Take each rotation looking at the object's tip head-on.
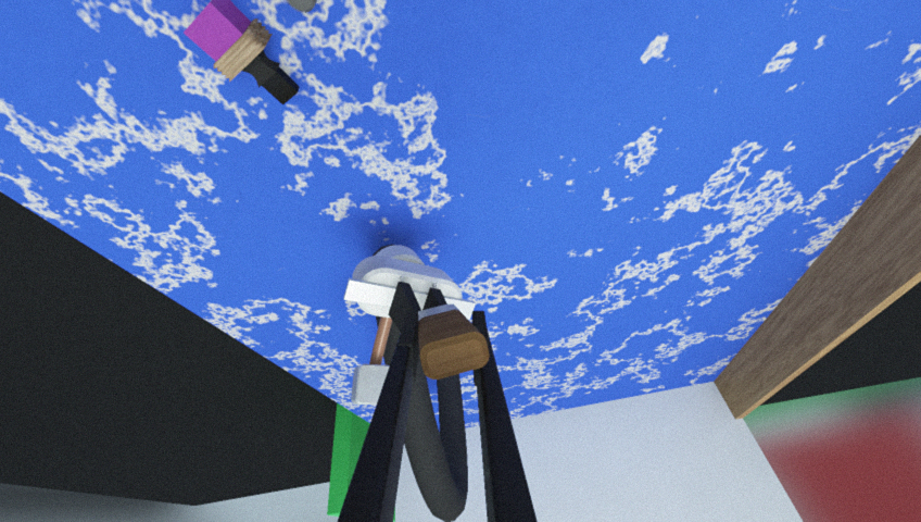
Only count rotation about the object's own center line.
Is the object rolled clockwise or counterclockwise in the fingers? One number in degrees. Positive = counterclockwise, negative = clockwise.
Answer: -13
